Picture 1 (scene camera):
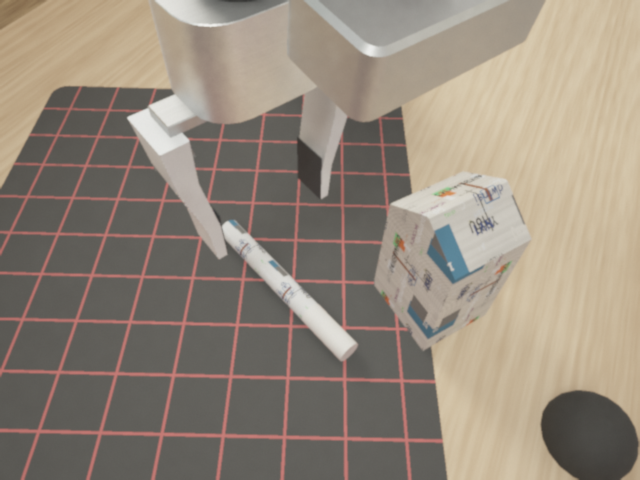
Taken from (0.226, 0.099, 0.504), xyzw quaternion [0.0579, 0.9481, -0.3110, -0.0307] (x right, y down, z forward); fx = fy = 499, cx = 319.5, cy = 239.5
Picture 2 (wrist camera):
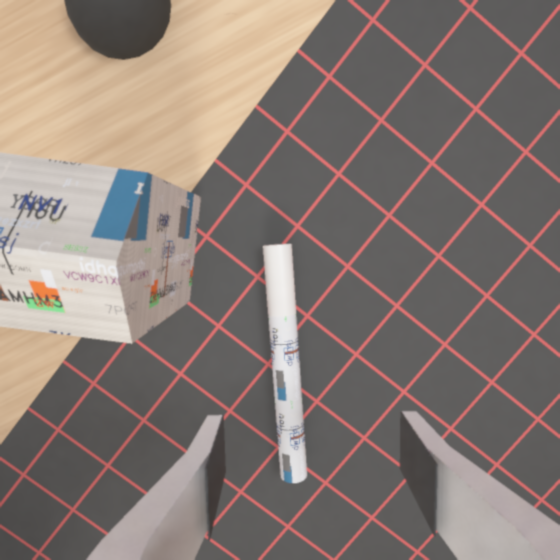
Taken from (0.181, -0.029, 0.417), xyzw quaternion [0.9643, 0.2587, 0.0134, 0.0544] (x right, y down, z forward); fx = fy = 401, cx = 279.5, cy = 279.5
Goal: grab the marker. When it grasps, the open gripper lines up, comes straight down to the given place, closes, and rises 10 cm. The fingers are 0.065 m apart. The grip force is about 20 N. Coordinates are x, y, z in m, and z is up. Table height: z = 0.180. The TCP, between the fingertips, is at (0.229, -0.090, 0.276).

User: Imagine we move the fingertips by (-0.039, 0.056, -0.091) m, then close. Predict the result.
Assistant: It's held firmly, and lifts cleanly.
